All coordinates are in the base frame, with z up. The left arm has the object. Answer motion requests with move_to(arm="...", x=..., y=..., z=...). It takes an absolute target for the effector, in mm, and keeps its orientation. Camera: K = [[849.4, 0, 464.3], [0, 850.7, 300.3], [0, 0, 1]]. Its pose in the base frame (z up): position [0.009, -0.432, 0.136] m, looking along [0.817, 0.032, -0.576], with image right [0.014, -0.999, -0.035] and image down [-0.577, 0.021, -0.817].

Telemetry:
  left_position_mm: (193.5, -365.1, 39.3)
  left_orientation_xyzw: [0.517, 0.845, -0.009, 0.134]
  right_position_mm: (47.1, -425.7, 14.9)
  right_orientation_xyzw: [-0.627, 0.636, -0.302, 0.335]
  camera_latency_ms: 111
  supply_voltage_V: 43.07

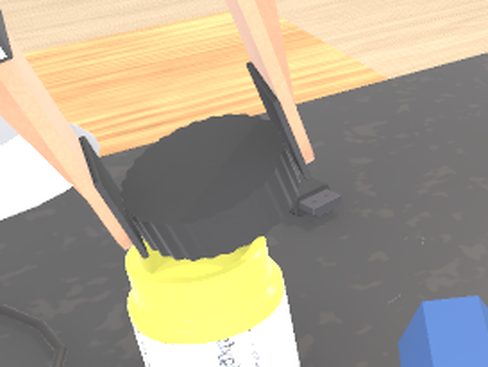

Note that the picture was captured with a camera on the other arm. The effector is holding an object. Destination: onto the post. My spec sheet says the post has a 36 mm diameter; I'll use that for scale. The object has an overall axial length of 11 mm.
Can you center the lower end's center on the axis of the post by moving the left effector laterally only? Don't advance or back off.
move_to(arm="left", x=197.8, y=-354.0, z=39.3)
